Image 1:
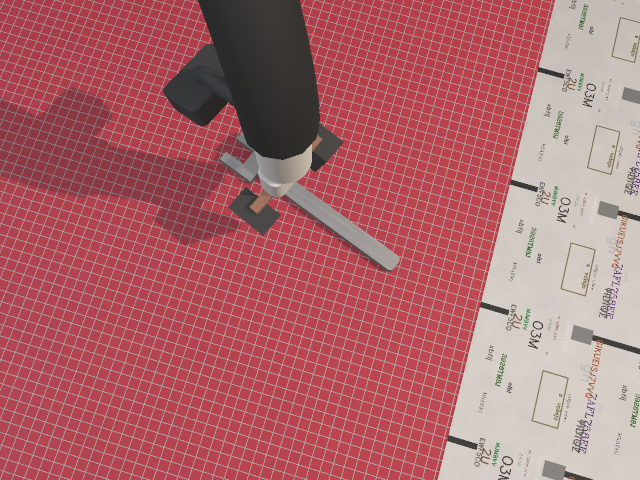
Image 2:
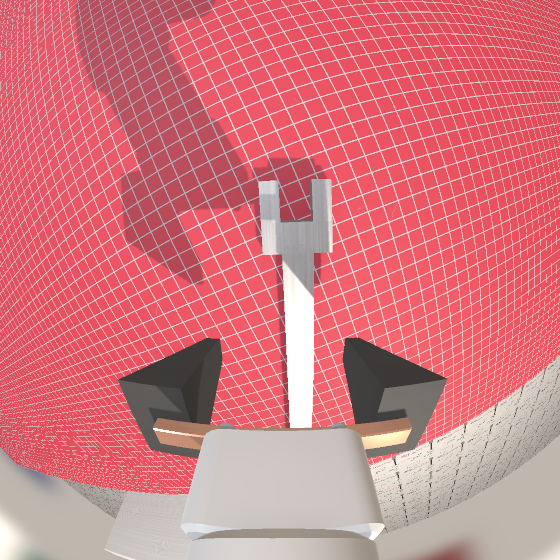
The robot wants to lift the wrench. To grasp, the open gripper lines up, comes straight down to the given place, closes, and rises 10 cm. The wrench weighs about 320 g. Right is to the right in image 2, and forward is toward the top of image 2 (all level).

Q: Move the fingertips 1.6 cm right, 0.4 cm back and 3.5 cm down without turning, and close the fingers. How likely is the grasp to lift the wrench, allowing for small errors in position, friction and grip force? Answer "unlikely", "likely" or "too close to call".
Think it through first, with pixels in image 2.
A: Open fingertips: [257, 325] and [355, 324]
Their height above the table: 0.2 cm
Way in: clear.
The fingers overlap it by 0.8 cm from their tips.
Width at the pads: 1.7 cm
Once gripped, the pads press on it head-on.
Weight: about 320 g
Center of mass: [299, 336], 0.6 cm horizontally from the middle of where it's gripped
The pads can hold that.
Answer: likely
